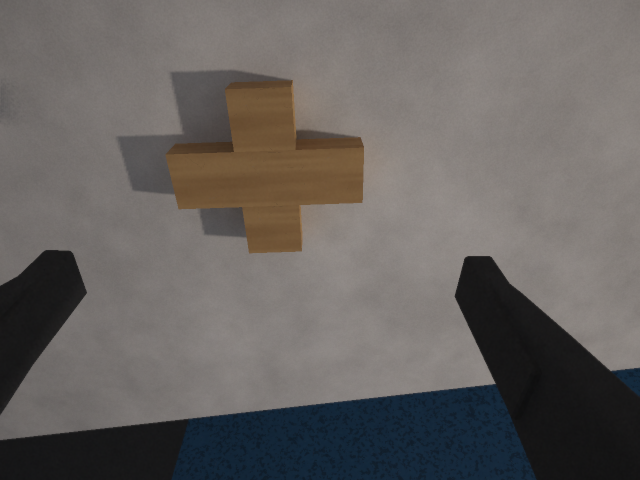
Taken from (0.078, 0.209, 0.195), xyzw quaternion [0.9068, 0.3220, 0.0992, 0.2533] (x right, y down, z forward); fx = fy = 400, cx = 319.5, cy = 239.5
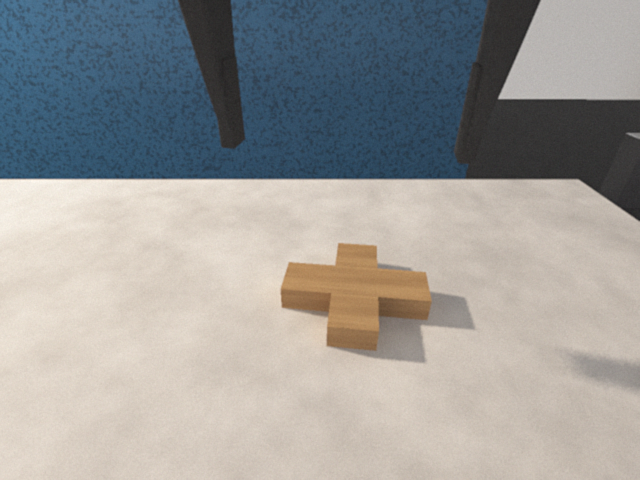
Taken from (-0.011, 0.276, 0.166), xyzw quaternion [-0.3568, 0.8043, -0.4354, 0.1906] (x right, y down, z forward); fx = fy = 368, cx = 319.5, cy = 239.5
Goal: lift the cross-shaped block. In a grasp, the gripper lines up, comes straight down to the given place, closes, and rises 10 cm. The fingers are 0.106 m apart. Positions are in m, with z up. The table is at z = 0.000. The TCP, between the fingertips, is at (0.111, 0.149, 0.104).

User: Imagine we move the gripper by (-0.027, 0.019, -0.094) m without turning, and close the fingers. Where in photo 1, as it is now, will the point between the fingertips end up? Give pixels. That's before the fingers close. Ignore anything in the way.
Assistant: (265, 88)

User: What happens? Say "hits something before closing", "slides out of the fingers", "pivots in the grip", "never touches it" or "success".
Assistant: success
